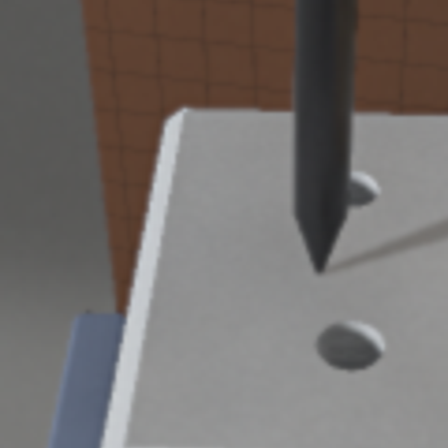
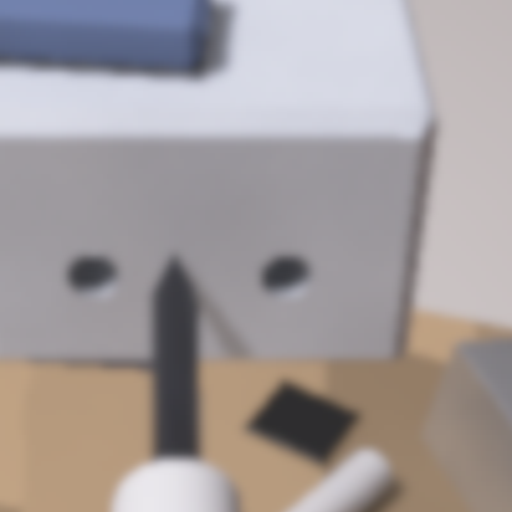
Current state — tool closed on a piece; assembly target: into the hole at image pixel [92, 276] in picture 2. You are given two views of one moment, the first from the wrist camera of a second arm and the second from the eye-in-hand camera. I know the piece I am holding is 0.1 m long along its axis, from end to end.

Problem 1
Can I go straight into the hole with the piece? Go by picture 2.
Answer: Not yet. Shift the piece 9 mm left and 3 mm away from the camera. Then slide it straight in.
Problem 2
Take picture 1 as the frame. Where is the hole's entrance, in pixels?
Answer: [350, 345]
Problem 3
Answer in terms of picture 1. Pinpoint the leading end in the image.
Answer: [319, 272]
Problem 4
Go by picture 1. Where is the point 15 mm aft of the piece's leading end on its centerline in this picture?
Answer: [322, 136]
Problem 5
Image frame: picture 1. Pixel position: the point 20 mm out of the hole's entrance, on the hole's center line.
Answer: [359, 151]
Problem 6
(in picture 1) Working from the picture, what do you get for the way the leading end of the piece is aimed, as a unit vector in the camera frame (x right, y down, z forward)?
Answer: [-0.01, 0.81, 0.59]
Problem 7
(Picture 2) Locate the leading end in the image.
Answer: [174, 256]
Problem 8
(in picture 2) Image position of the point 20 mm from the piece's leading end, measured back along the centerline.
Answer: [175, 373]
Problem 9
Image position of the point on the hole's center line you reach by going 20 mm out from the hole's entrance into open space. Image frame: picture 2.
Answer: [91, 394]
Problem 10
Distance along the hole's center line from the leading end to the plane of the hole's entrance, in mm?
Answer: 0 mm
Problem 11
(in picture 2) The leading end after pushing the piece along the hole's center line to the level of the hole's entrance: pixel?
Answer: [174, 255]
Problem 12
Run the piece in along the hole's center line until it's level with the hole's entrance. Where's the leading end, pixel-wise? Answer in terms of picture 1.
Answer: [318, 273]
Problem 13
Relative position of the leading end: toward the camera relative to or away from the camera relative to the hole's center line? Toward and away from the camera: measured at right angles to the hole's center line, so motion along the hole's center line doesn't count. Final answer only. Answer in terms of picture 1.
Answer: Away
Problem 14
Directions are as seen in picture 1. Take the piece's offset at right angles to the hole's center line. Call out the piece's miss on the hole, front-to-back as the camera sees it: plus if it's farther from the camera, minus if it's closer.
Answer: +9 mm
